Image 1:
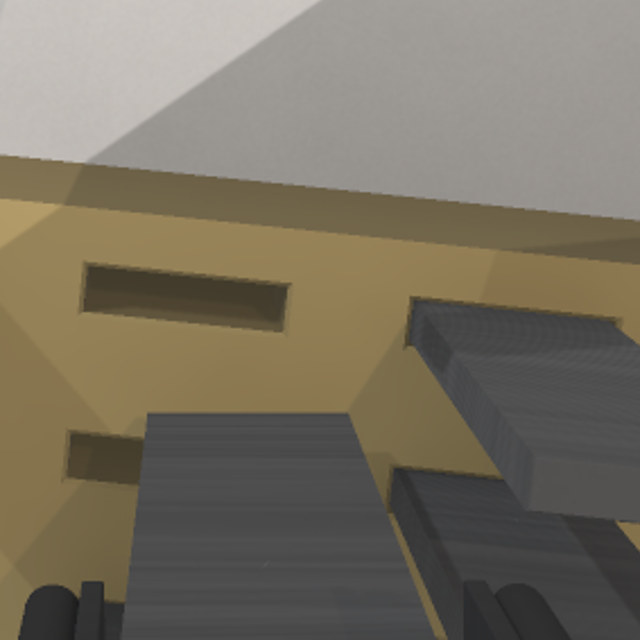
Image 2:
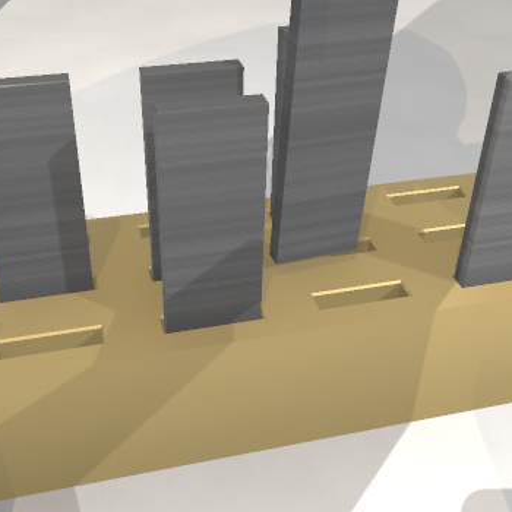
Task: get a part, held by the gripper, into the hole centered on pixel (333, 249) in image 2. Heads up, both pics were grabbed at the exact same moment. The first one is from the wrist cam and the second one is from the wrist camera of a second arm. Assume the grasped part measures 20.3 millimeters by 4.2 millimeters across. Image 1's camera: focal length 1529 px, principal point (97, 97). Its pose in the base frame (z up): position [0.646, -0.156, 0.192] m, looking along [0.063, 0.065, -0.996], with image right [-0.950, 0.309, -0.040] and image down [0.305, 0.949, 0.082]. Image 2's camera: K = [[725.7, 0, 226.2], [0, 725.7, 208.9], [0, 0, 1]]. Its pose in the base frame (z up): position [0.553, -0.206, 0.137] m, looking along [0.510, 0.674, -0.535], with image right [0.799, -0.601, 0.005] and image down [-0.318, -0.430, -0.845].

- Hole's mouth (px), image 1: (167, 467)
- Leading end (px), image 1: (247, 432)
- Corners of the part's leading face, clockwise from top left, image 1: (147, 411), (347, 411), (348, 452), (148, 452)
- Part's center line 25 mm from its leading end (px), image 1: (257, 510)
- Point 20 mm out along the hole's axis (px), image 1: (168, 537)
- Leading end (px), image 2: (313, 252)
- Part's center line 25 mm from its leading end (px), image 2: (325, 158)
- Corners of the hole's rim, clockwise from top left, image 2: (289, 248), (369, 237), (377, 249), (295, 260)
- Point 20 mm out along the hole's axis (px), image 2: (340, 177)
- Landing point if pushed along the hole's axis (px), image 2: (312, 267)
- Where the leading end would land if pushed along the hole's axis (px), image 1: (245, 419)
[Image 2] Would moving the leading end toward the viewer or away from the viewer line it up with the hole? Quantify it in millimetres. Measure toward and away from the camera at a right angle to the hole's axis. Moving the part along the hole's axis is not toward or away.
8.5 mm away
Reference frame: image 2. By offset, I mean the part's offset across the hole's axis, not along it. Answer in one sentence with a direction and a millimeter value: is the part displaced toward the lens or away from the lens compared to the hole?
It is displaced 8.5 mm toward the lens.
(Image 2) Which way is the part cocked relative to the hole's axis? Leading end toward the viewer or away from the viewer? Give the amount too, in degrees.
1° away
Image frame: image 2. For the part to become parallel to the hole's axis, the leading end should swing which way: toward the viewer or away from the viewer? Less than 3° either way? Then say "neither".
neither
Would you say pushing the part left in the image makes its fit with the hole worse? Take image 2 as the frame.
Yes
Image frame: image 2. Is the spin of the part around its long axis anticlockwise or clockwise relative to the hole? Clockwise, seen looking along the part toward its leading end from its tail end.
Anticlockwise
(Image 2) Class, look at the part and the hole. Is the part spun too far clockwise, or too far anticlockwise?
anticlockwise
